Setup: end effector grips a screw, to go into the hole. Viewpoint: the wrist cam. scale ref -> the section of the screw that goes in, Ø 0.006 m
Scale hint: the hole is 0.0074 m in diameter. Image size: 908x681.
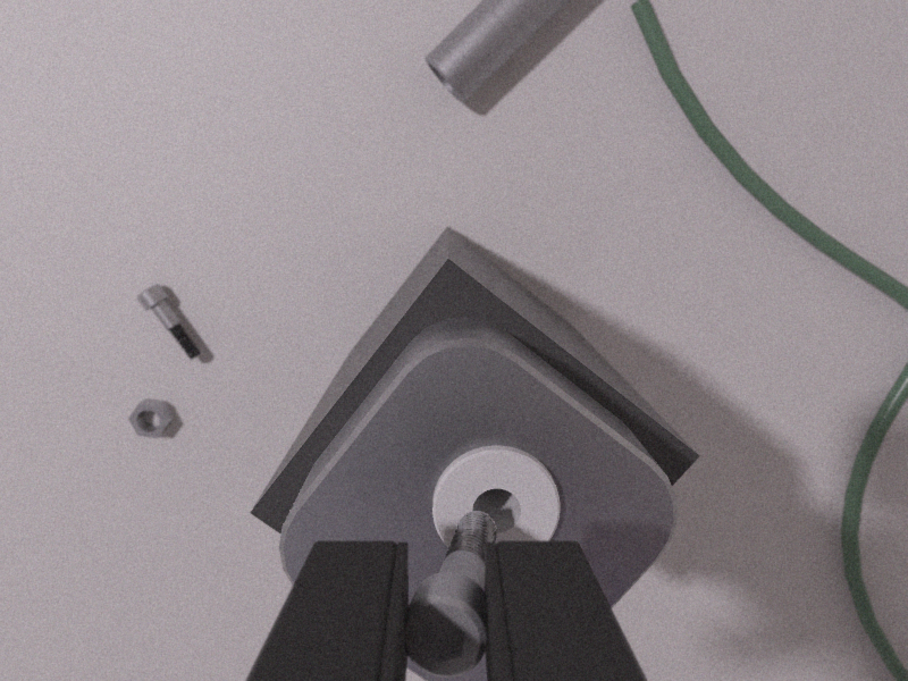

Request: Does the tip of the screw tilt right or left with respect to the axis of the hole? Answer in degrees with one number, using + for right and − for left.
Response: 9
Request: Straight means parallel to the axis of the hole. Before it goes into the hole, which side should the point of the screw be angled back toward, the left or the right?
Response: It should be angled back toward the left.
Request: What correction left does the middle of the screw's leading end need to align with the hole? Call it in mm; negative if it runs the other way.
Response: -3
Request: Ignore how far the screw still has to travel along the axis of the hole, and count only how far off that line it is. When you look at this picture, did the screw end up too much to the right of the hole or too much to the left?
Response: left
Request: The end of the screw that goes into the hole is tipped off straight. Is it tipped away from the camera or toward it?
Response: away
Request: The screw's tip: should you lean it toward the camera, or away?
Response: toward
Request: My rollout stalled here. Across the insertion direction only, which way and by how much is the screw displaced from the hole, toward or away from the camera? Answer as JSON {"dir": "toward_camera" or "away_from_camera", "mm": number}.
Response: {"dir": "away_from_camera", "mm": 2}
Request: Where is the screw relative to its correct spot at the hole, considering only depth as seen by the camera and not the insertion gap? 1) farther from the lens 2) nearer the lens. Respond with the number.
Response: 1
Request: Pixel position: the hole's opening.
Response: (496, 511)
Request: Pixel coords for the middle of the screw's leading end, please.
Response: (477, 529)
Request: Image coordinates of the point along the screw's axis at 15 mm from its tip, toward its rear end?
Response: (462, 575)
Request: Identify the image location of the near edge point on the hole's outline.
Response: (493, 488)
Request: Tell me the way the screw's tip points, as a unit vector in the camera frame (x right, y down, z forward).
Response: [0.17, -0.11, 0.98]
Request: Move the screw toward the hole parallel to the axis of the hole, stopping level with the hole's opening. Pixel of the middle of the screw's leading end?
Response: (477, 523)
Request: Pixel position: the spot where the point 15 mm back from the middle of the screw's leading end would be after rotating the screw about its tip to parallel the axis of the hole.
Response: (483, 587)
